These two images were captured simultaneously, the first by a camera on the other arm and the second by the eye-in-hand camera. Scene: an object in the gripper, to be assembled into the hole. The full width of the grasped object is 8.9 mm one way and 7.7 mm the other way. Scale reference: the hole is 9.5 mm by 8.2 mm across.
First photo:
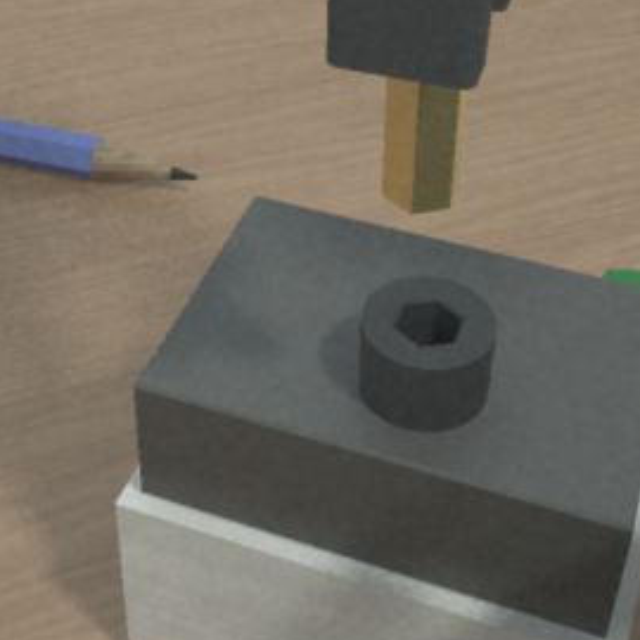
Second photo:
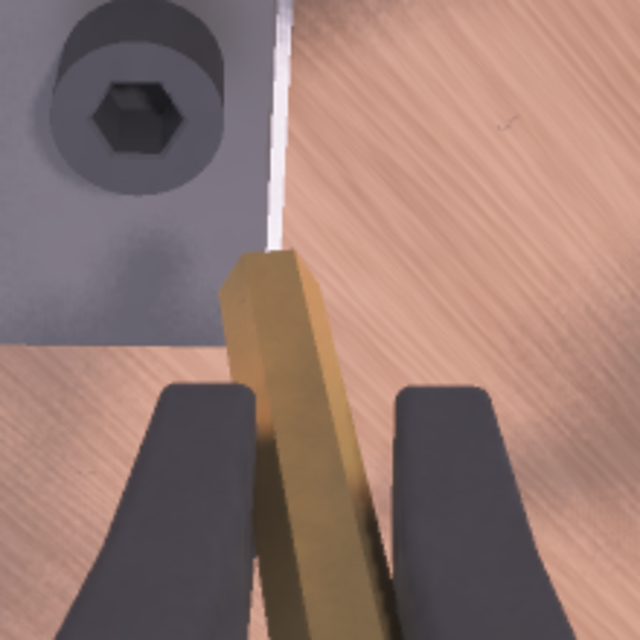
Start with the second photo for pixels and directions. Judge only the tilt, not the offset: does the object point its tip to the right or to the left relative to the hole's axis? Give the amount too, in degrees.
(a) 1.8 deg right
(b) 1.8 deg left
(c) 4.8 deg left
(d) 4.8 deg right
c

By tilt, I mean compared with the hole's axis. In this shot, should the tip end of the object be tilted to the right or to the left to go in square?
It should be tilted to the right.

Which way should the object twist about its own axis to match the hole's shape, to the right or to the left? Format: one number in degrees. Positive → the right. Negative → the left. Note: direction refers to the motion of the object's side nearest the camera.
2.9
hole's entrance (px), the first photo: (428, 321)
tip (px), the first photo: (419, 192)
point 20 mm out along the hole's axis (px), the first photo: (441, 202)
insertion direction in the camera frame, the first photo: [0.00, 0.81, 0.58]
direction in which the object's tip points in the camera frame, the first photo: [0.02, 0.76, 0.65]
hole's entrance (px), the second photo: (137, 120)
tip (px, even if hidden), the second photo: (268, 285)
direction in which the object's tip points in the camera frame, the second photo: [-0.16, -0.47, 0.87]
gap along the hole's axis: 31 mm
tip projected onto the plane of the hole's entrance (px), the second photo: (261, 123)
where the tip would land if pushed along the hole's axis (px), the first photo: (402, 387)

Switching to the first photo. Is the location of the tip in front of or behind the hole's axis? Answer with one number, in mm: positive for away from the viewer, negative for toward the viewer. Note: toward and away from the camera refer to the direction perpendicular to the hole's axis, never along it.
-13

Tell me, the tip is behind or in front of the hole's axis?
in front
